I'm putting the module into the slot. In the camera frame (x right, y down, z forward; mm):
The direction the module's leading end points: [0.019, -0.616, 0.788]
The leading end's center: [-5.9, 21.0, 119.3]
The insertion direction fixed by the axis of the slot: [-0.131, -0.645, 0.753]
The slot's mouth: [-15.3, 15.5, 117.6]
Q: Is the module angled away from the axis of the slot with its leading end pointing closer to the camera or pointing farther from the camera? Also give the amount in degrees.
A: 3 degrees farther
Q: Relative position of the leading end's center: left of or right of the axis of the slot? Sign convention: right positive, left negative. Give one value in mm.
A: 9.1
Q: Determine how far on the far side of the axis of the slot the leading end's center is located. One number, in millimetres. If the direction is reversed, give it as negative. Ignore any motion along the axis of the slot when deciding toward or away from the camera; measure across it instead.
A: 5.3
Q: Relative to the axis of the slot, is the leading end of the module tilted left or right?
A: Right
